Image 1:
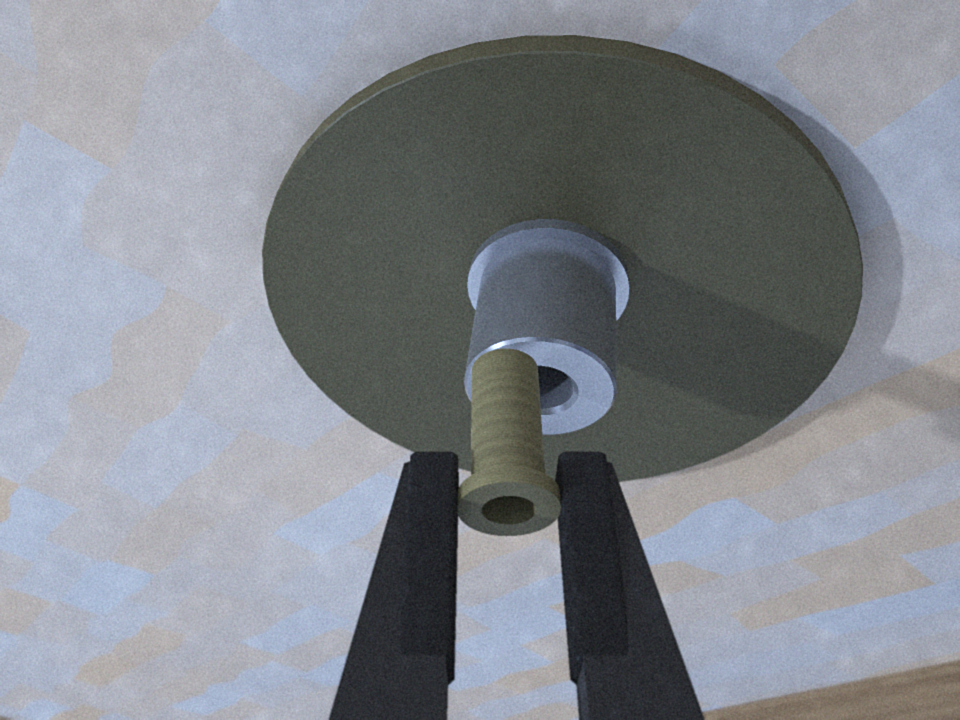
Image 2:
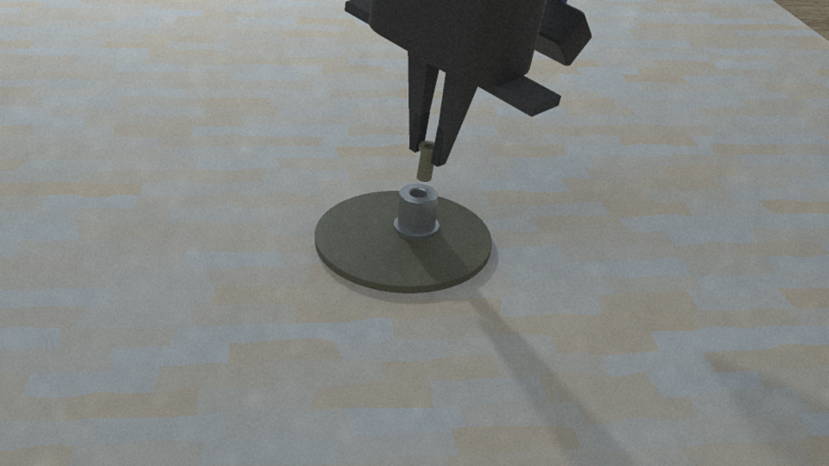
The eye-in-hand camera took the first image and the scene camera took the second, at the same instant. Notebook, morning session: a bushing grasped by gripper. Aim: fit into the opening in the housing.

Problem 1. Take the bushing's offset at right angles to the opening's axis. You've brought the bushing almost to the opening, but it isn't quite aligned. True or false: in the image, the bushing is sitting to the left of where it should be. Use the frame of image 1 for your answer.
True

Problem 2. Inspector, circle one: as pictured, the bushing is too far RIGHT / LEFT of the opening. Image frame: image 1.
Left

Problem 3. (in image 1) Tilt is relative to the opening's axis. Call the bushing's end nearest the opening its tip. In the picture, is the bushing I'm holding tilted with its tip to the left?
Yes

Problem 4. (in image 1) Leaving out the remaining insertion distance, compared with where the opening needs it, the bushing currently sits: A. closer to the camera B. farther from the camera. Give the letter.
A

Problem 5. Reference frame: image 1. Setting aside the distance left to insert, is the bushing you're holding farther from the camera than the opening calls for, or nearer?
Nearer
